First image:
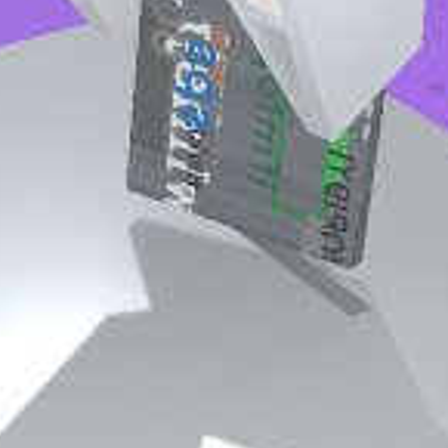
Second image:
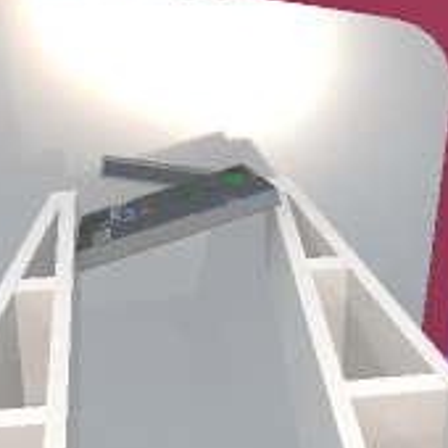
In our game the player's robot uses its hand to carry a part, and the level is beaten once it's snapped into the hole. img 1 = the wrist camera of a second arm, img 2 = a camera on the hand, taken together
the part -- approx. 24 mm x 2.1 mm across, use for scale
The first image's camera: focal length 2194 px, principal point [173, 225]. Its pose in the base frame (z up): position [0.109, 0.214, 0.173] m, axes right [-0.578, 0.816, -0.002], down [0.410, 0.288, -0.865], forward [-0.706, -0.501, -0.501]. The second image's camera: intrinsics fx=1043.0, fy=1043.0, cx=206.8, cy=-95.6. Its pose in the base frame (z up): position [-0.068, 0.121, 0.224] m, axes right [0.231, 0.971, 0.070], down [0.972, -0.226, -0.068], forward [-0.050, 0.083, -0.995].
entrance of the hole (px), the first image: [282, 249]
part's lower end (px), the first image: [241, 225]
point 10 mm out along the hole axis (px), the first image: [285, 153]
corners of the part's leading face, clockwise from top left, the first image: [125, 190], [137, 182], [361, 262], [351, 271]
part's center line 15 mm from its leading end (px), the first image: [257, 76]
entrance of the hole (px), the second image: [187, 178]
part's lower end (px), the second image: [164, 196]
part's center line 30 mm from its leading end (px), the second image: [178, 226]
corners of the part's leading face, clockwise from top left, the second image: [81, 215], [241, 163], [246, 177], [85, 230]
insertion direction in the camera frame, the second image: [-0.07, 0.07, 1.00]
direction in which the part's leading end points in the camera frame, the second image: [-0.09, 0.16, 0.98]
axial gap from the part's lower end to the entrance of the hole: 1.8 mm
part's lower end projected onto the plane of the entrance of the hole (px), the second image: [164, 193]
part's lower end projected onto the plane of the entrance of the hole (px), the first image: [240, 242]
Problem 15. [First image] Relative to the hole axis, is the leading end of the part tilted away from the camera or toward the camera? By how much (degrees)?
toward, 3°
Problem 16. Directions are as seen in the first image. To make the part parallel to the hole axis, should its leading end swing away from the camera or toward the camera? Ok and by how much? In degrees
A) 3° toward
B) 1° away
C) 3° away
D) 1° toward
C
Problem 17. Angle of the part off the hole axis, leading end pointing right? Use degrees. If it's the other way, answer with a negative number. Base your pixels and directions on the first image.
-5
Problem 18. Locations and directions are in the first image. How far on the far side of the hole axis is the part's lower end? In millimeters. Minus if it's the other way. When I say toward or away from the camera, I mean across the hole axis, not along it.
1.0
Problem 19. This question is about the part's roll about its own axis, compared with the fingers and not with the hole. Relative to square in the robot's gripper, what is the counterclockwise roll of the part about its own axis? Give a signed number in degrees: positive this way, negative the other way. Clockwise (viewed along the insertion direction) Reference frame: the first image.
14
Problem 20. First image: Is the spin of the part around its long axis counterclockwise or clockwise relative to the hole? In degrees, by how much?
counterclockwise, 25°
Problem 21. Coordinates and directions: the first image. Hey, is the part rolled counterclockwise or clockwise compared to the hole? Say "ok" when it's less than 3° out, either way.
counterclockwise
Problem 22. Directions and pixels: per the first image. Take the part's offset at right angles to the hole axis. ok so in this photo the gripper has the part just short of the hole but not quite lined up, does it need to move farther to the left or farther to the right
farther to the right
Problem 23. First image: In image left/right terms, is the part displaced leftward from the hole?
Yes
